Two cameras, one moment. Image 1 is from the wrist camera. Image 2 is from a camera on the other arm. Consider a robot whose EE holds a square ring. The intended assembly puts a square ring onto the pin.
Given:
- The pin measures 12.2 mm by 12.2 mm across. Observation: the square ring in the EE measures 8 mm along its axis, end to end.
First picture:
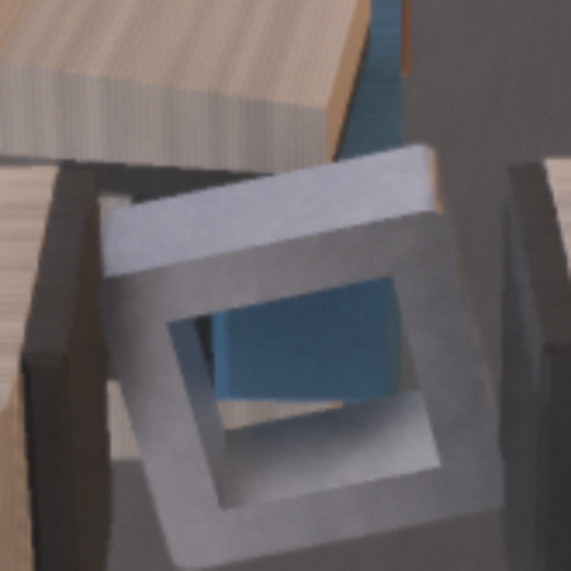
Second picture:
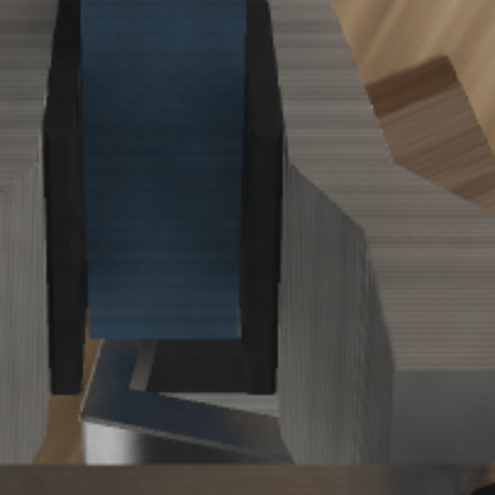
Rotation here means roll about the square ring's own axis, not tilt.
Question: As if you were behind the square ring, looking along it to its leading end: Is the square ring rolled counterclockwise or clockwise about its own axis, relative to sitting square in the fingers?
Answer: Counterclockwise
